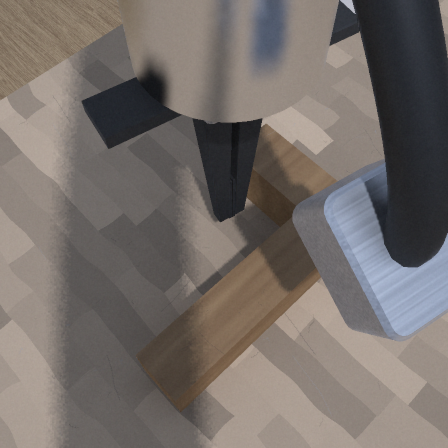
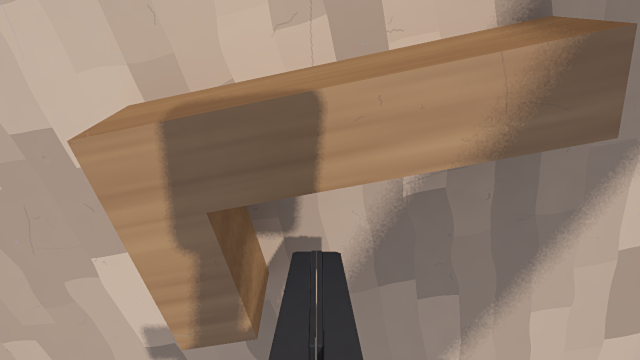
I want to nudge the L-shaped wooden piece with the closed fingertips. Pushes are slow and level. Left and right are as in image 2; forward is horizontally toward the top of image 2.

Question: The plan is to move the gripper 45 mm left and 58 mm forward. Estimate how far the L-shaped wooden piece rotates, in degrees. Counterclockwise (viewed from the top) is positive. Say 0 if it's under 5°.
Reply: -31

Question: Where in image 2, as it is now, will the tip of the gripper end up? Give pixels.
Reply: (117, 52)

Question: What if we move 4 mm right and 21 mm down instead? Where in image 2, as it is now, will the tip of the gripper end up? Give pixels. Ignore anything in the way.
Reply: (328, 220)
